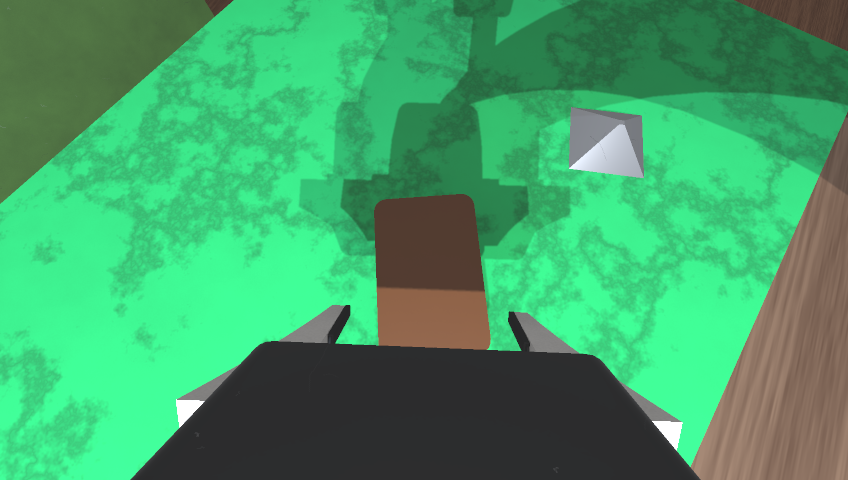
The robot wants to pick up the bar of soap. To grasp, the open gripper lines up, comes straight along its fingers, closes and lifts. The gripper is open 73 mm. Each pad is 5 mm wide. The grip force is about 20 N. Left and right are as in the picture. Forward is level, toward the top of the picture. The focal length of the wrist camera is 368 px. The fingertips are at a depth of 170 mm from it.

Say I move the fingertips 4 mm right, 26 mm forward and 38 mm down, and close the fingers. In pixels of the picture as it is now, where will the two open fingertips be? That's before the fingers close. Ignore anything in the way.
(373, 272) and (498, 277)

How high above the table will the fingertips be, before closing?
19 mm

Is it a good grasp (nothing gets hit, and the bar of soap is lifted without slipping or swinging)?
Yes.
